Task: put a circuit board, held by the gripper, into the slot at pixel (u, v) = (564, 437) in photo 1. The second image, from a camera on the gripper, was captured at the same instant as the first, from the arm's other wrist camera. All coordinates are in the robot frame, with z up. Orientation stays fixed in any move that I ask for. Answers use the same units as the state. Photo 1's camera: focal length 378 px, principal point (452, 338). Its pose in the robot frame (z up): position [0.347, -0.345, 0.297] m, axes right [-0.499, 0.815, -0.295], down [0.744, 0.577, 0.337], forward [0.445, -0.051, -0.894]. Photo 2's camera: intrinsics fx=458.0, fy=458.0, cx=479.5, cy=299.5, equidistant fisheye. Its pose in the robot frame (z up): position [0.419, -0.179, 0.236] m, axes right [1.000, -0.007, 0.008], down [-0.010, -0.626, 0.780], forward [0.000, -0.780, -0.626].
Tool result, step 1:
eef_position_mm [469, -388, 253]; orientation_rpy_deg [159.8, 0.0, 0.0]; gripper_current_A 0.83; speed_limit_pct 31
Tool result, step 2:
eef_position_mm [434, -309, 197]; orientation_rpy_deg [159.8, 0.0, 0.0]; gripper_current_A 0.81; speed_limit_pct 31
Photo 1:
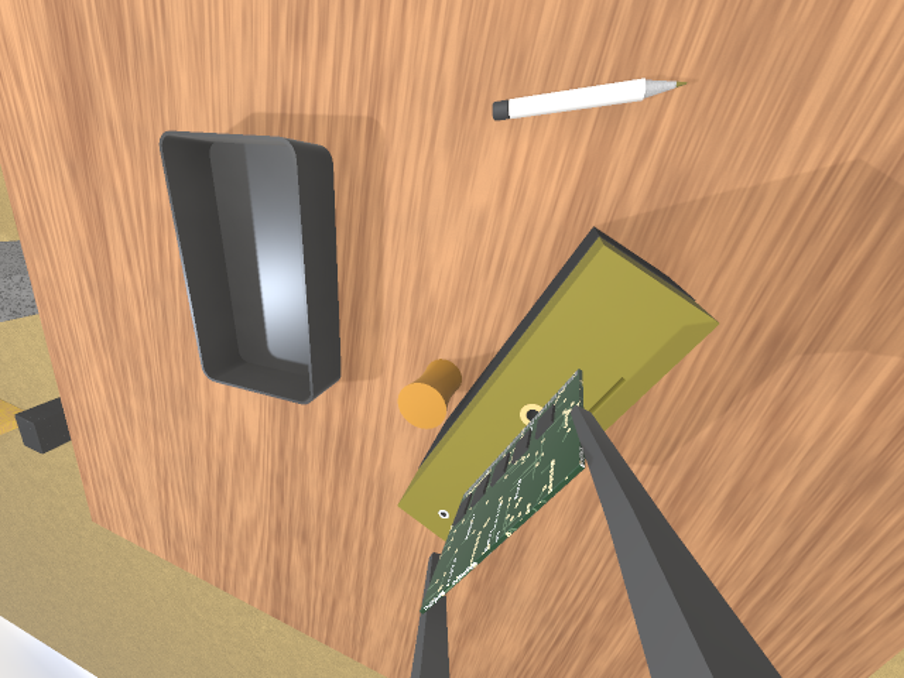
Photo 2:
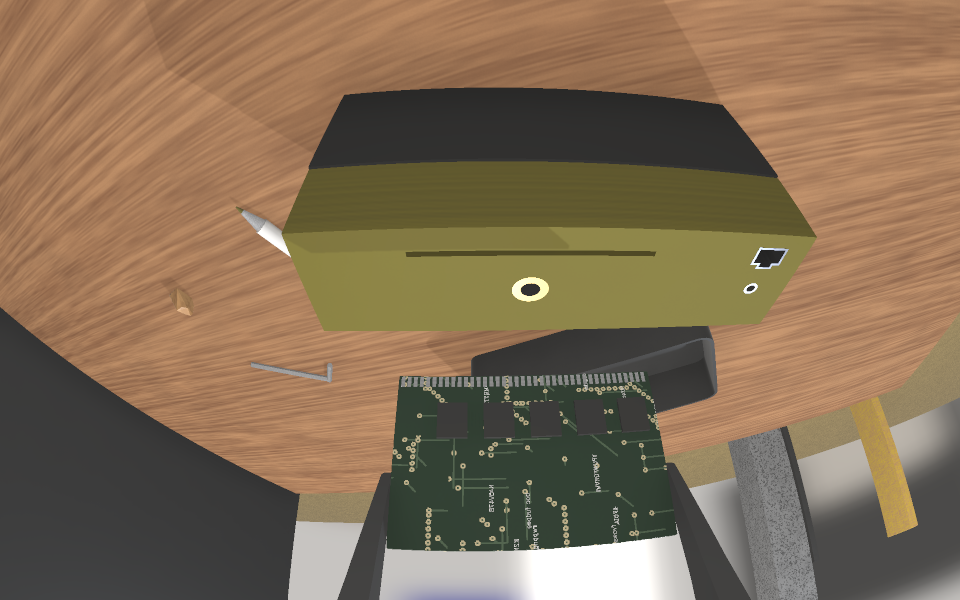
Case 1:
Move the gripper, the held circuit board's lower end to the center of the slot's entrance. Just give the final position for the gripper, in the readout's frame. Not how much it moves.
[437, -284, 167]

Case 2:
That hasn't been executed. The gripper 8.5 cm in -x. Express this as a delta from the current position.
[-85, 0, 0]

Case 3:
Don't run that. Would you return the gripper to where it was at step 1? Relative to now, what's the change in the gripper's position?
[35, -79, 56]
